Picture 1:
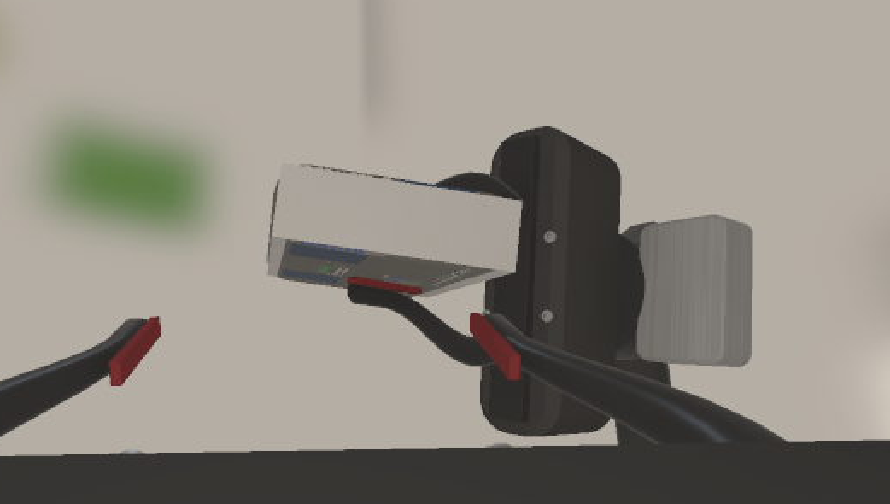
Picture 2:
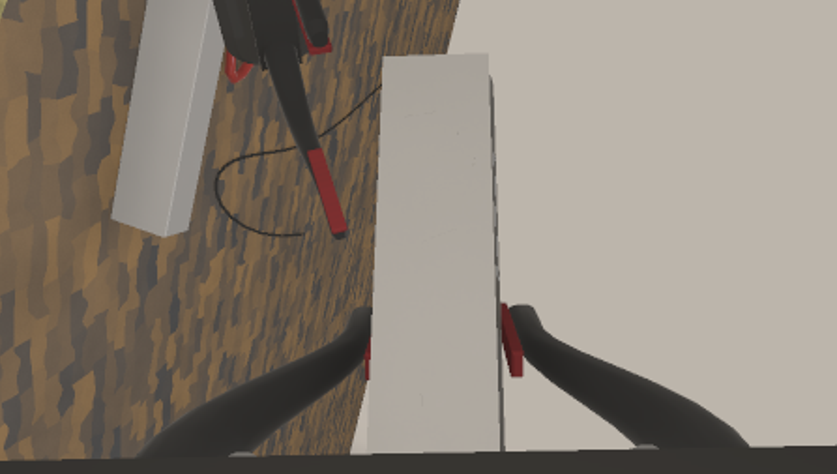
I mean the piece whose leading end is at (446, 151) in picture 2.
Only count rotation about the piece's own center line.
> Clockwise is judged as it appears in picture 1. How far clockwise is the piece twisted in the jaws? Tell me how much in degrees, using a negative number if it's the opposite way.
3.3
